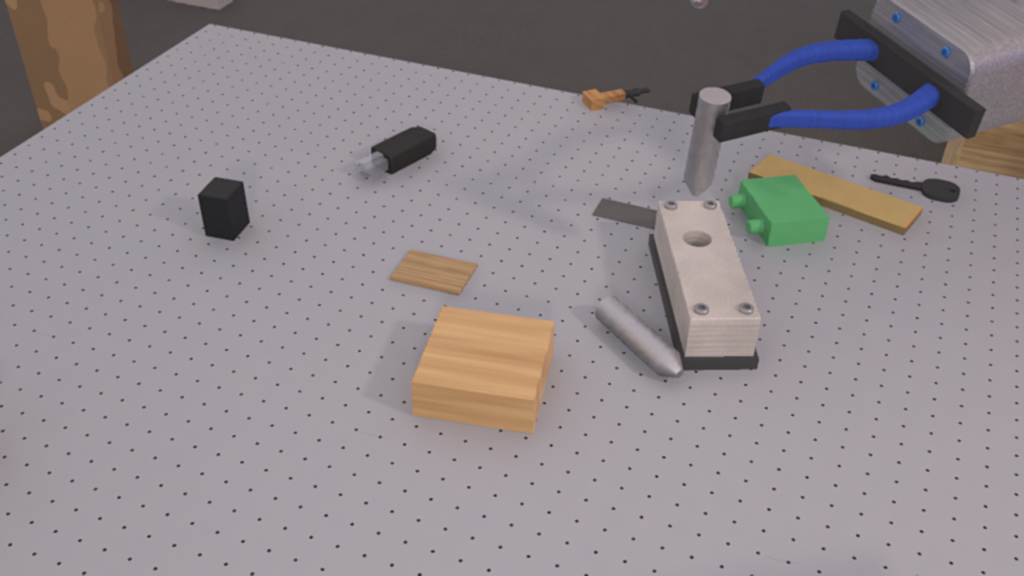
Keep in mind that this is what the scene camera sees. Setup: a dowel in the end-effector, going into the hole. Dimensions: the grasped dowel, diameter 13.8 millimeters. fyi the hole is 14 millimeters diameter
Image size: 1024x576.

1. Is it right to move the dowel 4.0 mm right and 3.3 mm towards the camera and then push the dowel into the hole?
Not yet. Tilt the dowel's top 3 degrees left and 5 degrees away from the camera, pivoting on its bottom. Then make that move, and guide it straight in.
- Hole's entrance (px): (697, 238)
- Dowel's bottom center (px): (695, 193)
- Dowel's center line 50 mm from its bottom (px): (713, 103)
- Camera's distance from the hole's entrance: 50.4 cm
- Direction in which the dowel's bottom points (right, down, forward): [-0.04, 0.73, 0.68]
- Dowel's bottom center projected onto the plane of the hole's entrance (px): (689, 233)
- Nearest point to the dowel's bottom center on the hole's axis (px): (703, 198)
